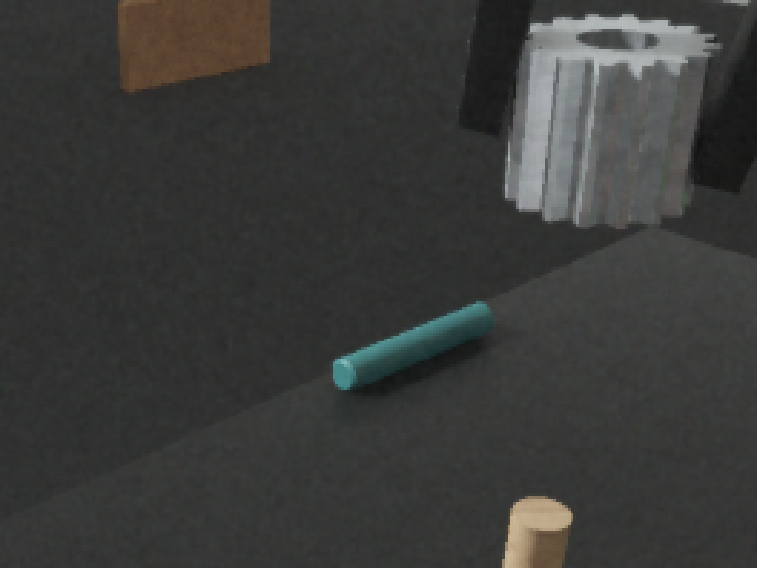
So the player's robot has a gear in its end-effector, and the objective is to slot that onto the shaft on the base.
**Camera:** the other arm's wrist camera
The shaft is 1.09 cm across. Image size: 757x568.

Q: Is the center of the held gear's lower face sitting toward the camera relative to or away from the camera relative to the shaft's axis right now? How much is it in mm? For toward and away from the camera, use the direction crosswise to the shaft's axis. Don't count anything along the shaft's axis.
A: 0.5 mm away
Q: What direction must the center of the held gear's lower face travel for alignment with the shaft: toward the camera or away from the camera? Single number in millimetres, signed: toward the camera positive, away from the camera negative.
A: 0.5
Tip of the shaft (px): (542, 513)
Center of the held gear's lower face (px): (595, 193)
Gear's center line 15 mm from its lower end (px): (610, 94)
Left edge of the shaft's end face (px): (512, 508)
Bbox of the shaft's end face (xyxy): [512, 497, 571, 530]
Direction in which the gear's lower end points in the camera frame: [0.01, 0.80, 0.60]
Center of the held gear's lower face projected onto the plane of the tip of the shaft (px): (538, 511)
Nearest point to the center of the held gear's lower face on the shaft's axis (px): (600, 195)
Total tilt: 3°
